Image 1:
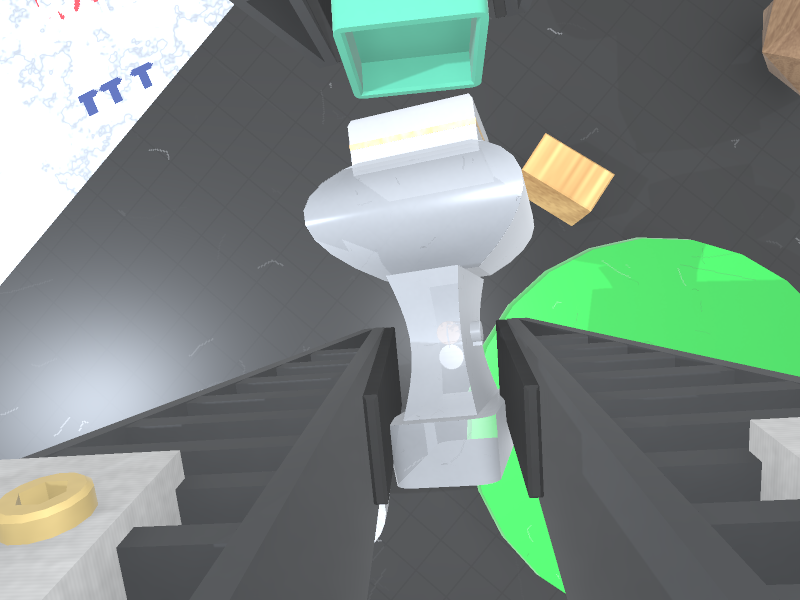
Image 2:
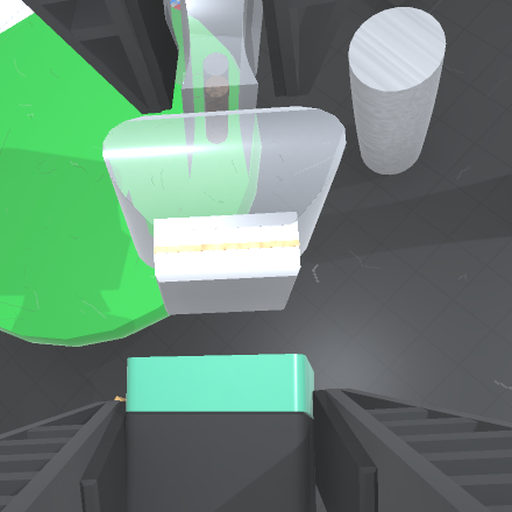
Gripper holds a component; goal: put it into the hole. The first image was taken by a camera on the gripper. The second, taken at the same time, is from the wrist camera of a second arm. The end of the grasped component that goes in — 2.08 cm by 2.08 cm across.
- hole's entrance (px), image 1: [414, 61]
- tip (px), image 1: [422, 127]
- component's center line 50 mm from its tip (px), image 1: [458, 410]
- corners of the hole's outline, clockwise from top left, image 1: [344, 34], [477, 19], [471, 83], [363, 94]
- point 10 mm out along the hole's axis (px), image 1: [417, 115]
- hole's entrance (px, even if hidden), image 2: [227, 366]
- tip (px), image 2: [226, 297]
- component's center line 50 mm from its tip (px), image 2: [213, 15]
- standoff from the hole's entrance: 11.2 mm
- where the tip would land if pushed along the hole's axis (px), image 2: [226, 367]
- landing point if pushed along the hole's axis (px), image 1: [417, 67]
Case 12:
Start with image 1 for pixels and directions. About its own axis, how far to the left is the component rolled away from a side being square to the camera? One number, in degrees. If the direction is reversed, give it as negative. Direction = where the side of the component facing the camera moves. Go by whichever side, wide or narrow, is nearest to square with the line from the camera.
11
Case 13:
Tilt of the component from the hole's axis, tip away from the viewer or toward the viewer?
toward
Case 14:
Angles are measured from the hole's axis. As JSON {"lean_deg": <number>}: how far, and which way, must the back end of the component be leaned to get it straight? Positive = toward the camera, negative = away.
{"lean_deg": 2}
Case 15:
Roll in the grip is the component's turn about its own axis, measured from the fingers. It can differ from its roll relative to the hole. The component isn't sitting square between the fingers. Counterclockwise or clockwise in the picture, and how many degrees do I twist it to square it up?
Clockwise, 11°
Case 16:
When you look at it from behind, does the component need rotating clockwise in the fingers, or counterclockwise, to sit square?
clockwise
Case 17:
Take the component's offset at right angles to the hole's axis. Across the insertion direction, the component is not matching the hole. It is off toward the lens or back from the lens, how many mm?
Back from the lens, 2.3 mm.
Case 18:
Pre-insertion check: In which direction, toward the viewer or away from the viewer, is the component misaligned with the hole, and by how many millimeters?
Away from the viewer, 2.3 mm
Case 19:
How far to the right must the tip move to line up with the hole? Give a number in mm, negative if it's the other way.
-0.6
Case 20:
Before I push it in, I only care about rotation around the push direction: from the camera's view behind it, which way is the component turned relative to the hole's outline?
Counterclockwise
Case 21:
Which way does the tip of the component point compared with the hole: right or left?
Left
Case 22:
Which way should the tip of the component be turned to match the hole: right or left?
Right
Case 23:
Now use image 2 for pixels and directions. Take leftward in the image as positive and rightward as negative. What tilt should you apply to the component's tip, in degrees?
3°
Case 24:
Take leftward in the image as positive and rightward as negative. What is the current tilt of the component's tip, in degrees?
-3°
